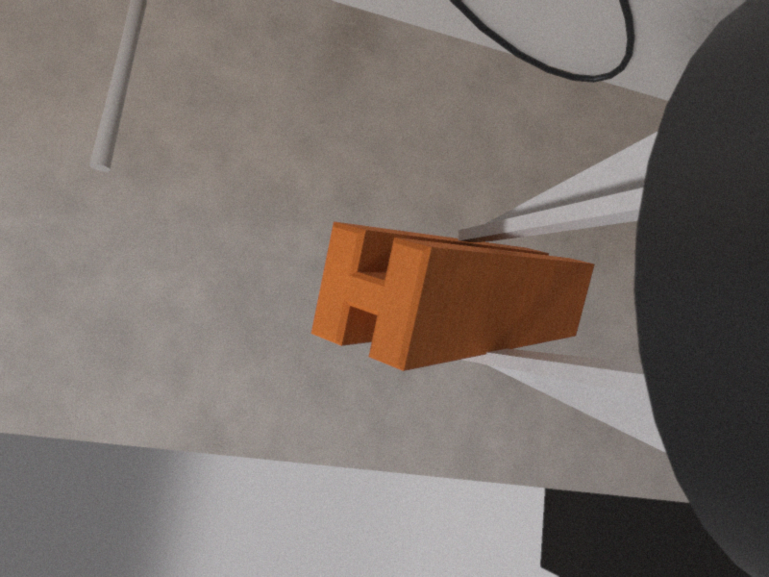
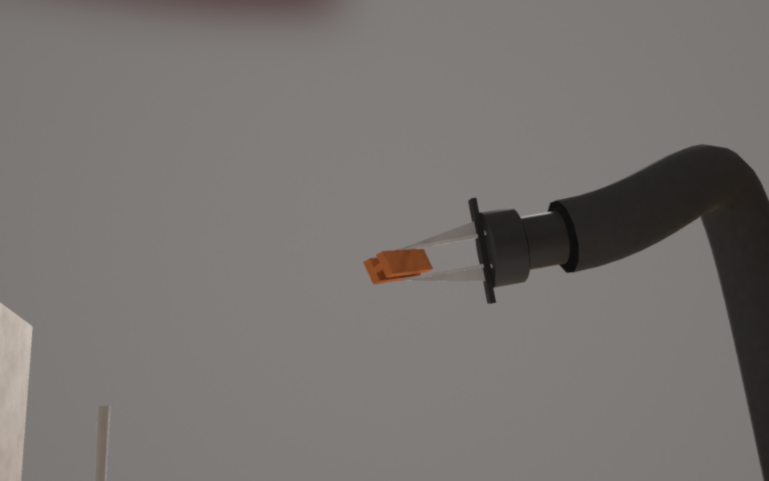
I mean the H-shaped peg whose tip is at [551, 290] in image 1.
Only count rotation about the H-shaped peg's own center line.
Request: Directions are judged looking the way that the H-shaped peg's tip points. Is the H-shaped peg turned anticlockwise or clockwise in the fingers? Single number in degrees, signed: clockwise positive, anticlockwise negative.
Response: +16
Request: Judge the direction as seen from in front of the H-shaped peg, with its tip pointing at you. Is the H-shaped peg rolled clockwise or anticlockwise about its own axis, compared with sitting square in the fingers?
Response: anticlockwise
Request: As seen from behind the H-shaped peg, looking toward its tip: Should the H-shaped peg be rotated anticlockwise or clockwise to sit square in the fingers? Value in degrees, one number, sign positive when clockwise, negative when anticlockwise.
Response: -16
